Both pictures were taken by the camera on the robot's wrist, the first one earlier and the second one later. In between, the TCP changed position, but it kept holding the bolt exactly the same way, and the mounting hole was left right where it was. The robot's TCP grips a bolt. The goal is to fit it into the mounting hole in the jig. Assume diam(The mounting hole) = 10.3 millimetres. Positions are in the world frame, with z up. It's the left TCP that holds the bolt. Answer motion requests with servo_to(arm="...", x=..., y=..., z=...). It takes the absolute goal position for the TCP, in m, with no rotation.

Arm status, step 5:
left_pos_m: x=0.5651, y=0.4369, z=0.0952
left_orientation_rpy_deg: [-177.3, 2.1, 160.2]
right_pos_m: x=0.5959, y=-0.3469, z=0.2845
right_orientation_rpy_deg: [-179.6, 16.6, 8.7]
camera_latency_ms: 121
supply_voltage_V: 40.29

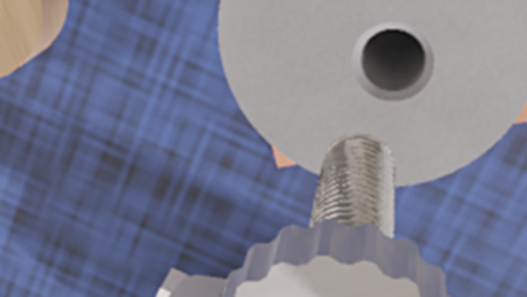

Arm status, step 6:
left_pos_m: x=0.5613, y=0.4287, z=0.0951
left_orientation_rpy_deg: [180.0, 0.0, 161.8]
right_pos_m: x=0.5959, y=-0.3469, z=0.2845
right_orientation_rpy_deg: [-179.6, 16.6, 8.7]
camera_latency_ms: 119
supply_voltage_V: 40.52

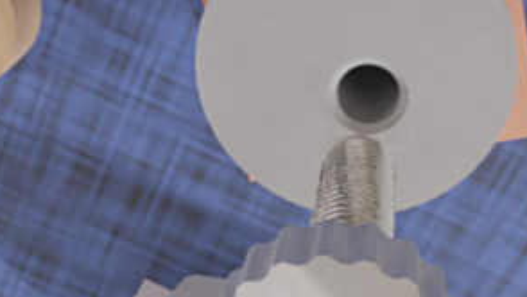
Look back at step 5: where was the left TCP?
x=0.5651, y=0.4369, z=0.0952
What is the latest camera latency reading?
119 ms
